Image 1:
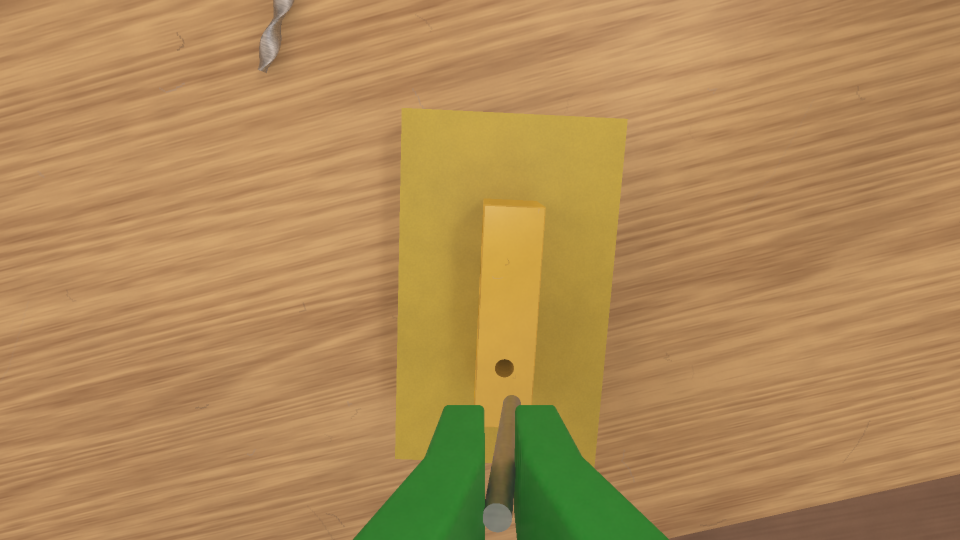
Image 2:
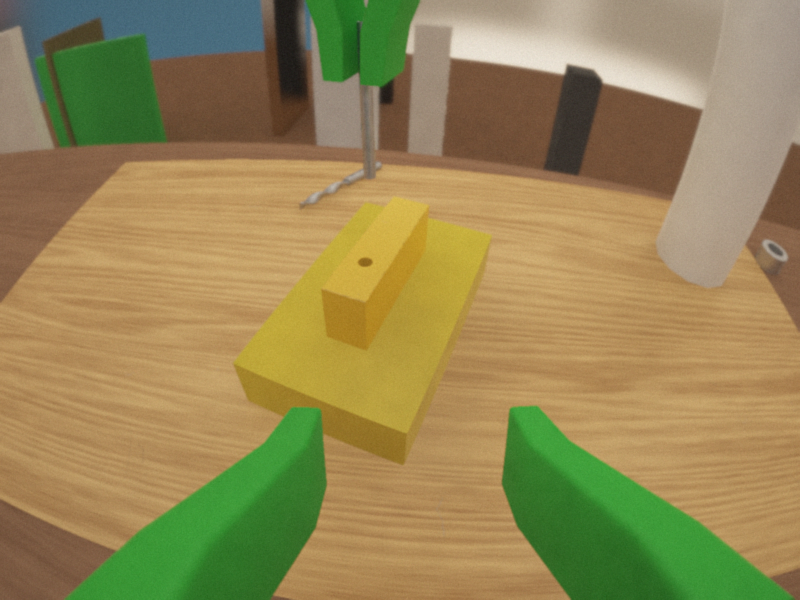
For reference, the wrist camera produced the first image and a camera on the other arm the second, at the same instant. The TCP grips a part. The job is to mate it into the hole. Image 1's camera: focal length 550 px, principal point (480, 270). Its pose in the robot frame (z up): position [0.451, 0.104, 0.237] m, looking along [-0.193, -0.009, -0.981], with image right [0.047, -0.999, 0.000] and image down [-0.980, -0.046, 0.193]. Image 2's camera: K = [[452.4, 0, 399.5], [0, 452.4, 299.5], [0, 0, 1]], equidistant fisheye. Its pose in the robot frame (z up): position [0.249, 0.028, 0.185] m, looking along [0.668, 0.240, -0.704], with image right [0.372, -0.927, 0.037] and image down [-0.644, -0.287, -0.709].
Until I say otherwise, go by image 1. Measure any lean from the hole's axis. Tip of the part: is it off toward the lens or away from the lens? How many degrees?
Away from the lens, 8°
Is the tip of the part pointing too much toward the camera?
No
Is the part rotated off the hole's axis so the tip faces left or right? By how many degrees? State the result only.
5 degrees right
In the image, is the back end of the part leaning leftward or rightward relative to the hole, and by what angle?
Leftward, 5°
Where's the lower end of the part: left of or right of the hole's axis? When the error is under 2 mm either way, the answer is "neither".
neither
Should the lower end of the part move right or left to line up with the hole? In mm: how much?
0.9 mm left
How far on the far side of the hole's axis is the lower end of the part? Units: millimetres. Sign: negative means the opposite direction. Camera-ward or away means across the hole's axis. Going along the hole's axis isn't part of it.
-5.0
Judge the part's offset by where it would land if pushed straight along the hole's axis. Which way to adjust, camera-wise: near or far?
Far.
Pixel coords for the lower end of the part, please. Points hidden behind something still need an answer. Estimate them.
(512, 403)
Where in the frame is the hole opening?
(504, 368)
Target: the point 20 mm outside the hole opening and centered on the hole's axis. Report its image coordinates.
(507, 392)
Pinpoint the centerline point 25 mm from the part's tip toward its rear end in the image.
(507, 438)
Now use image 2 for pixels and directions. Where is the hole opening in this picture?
(365, 262)
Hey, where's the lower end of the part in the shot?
(370, 177)
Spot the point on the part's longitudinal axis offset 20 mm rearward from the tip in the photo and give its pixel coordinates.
(367, 127)
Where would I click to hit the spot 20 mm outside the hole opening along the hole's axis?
(364, 223)
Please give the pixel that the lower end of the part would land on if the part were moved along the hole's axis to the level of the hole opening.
(370, 255)
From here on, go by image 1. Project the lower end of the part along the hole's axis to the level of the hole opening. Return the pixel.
(505, 354)
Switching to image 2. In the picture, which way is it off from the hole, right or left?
right
